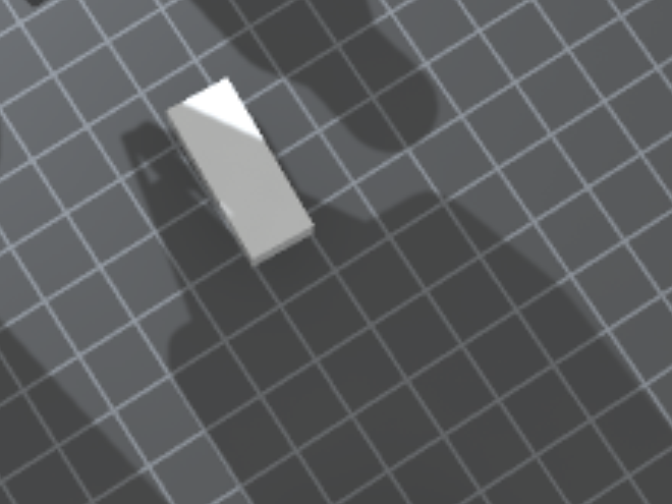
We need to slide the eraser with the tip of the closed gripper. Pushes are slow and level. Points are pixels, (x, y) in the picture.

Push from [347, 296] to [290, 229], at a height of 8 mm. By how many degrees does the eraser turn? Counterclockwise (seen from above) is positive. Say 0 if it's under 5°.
0
